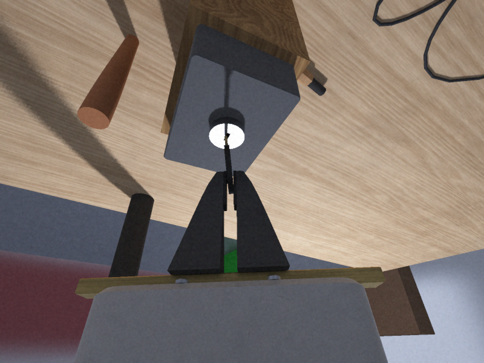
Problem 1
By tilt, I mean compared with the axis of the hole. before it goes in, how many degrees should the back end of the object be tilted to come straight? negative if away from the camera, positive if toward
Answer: -16°
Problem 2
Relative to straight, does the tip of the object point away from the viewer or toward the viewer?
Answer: away
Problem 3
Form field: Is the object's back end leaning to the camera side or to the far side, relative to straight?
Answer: The back end leans 16° to the camera side.
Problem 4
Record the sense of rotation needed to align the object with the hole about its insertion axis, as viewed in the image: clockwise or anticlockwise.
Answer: clockwise
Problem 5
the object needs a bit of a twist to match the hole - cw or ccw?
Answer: cw
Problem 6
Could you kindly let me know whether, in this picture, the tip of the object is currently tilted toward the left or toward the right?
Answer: The tip is tilted toward the left.
